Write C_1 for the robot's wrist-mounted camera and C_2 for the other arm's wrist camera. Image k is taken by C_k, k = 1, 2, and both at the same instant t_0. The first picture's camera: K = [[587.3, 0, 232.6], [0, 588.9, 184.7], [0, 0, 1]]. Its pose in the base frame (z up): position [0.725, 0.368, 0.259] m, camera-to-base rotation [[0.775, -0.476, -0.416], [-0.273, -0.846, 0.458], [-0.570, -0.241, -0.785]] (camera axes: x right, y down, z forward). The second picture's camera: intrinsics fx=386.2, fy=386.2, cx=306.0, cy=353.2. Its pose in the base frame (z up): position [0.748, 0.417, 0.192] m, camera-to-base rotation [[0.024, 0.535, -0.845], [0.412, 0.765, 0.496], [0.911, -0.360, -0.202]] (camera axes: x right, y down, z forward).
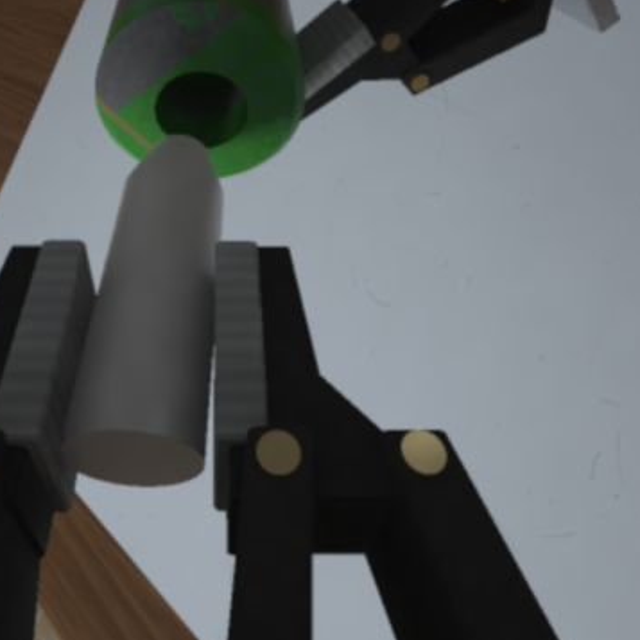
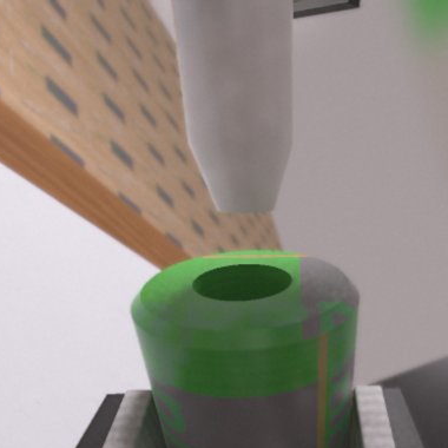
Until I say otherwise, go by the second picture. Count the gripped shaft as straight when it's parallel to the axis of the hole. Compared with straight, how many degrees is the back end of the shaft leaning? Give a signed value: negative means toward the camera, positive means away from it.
+3.9°
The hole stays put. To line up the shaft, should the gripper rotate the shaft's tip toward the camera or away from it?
Rotate the tip 3.9° away from the camera.
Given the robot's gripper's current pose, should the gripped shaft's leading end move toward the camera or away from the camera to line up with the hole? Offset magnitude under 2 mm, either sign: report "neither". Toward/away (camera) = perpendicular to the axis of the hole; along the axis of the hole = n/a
Toward
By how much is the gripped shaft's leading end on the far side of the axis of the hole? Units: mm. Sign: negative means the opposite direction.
4
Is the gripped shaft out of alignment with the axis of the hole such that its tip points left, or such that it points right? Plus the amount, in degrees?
Left, 0.9°
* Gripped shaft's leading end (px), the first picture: (180, 156)
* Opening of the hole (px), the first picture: (201, 112)
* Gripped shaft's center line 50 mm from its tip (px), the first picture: (140, 408)
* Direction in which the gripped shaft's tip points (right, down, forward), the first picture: [0.04, -0.70, 0.71]
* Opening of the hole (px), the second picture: (243, 280)
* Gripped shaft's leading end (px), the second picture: (246, 209)
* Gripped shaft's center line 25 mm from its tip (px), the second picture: (235, 40)
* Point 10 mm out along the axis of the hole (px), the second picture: (238, 228)
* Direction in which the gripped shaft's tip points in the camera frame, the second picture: [0.00, 0.88, 0.48]
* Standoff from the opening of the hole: 13 mm
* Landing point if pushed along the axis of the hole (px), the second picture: (251, 273)
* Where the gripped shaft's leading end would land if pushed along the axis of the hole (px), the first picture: (183, 117)
